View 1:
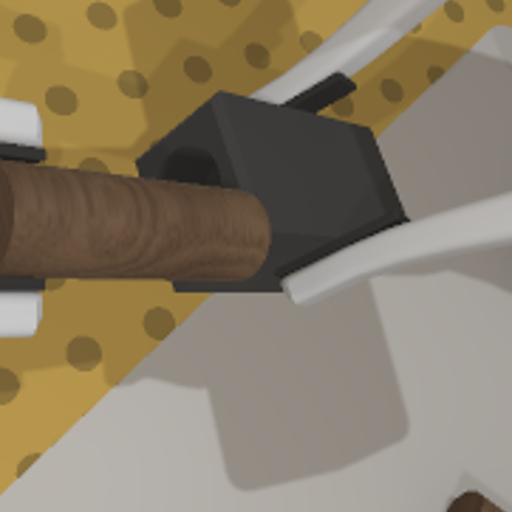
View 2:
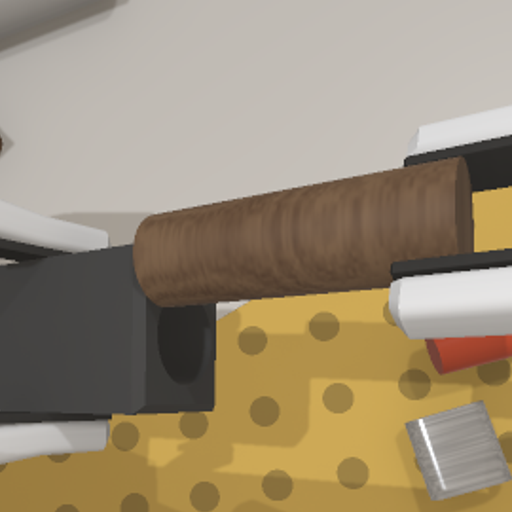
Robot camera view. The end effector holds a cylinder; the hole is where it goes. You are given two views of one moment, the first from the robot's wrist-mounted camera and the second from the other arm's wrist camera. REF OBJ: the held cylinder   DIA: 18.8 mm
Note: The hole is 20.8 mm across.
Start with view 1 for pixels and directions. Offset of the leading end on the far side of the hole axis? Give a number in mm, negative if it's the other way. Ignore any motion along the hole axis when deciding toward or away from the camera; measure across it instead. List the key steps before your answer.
View 1: leading end at x=235, y=236, hole at x=186, y=192
View 2: leading end at x=162, y=261, hole at x=186, y=338
Let g be the gap along the axis, d the offset away from view 1's camera, and s the offset downward in view 1
s ≈ 8.2 mm
In view 1 it looks -10.9 mm out along the axis: 0.72 g + 0.69 d - 0.02 s = -10.9
In view 2 it looks -16.1 mm across the axis (down is positive): 0.62 d - 0.79 s = -16.1
Solving: g = 0.0 mm, d = -15.5 mm
Answer: -15.5

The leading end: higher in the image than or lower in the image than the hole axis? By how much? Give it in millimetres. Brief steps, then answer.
Leading end at x=235, y=236, hole at x=186, y=192
Gap along the axis ≈ 0.1 mm
Pushed straight in, it lands at x=235, y=236
Its miss has a component of 38.9 px down in the image
Scale that way ≈ 4.74 px/mm
Offset = 38.9 / 4.74 = 8.2 mm
Answer: 8.2 mm lower
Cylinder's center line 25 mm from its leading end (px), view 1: x=142, y=229
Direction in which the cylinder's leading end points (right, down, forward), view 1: [0.68, 0.02, 0.73]
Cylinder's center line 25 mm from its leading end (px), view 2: x=271, y=246
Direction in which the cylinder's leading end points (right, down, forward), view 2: [-0.86, 0.01, 0.51]
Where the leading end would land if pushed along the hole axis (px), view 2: x=161, y=261

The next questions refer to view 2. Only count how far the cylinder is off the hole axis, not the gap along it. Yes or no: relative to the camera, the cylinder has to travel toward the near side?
No

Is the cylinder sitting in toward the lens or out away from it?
in
